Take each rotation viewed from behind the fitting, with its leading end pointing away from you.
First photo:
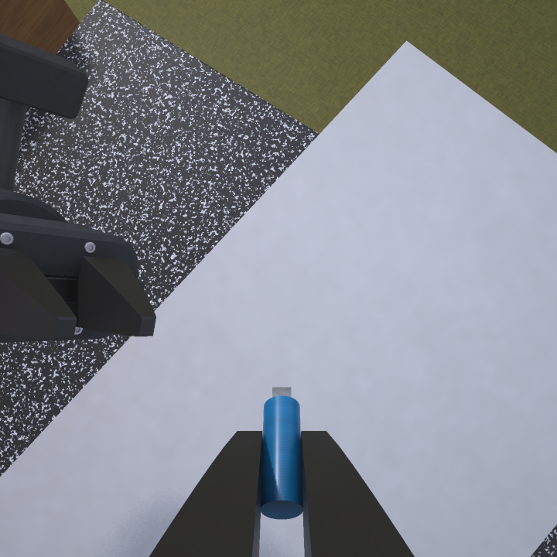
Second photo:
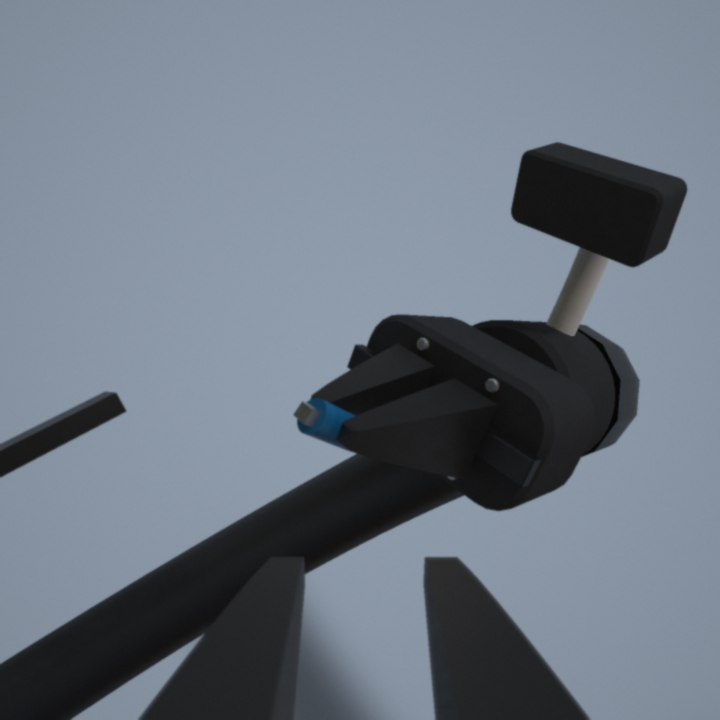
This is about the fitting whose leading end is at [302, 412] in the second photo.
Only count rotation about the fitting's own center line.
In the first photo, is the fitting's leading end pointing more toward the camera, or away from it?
away
